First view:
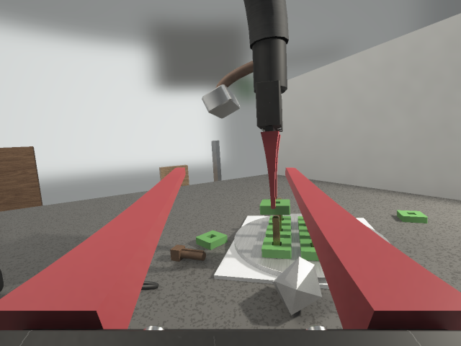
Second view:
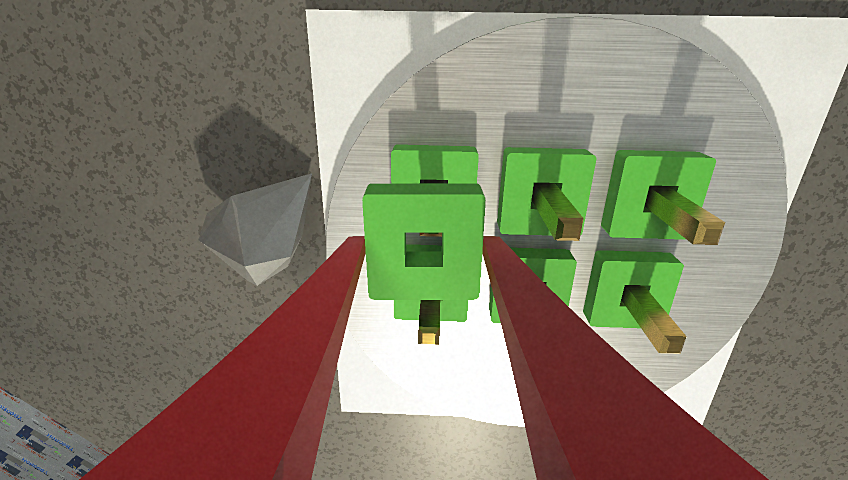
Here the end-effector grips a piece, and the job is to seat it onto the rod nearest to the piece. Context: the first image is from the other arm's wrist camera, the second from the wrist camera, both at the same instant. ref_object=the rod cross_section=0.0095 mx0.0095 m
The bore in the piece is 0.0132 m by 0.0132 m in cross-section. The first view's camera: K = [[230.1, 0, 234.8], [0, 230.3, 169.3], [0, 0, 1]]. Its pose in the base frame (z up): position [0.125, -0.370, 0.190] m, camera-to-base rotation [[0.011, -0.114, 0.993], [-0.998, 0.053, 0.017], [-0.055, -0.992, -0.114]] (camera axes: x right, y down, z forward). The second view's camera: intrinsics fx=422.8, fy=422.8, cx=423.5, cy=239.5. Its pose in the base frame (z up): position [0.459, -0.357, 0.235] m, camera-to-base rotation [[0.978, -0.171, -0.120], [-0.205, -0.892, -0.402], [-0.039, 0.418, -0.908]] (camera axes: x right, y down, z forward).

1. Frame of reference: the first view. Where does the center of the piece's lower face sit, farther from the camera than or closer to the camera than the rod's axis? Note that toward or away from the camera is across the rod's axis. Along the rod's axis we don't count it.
closer
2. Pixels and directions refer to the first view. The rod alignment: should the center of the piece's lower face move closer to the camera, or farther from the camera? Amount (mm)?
farther, 3 mm
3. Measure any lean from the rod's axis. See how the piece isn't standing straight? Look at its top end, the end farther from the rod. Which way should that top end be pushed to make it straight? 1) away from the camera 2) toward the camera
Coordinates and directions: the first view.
2
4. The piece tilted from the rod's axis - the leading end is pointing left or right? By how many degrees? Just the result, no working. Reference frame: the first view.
0 deg
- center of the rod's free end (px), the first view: (275, 215)
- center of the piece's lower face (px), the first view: (275, 211)
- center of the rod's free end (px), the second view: (431, 227)
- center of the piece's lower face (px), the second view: (423, 235)
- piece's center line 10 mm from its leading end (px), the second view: (423, 247)
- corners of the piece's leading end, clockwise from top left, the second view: (366, 183), (481, 183), (475, 282), (372, 282)
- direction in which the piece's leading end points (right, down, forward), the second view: [0.00, -0.42, 0.91]
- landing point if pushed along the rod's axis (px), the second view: (424, 227)
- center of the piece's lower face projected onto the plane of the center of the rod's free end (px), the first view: (275, 216)
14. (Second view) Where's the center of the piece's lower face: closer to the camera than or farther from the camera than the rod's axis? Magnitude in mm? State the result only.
0 mm
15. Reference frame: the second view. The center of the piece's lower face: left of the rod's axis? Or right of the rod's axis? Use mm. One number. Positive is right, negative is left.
-3
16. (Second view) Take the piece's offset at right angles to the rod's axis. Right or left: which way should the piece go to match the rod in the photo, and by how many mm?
Right, 3 mm
